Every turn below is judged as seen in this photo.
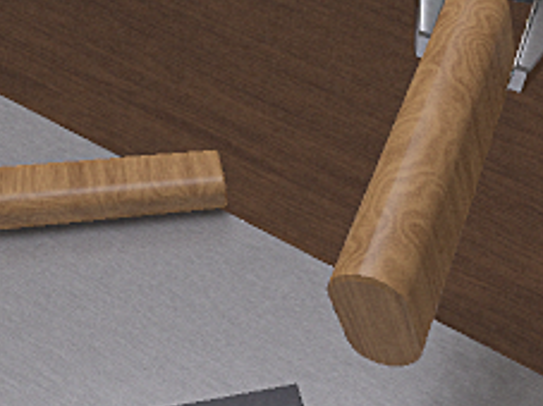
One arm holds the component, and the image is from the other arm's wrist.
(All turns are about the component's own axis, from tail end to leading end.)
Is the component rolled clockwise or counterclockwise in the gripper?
Counterclockwise
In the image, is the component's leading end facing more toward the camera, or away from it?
Toward
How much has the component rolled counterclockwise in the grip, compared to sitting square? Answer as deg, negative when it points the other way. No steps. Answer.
20.0
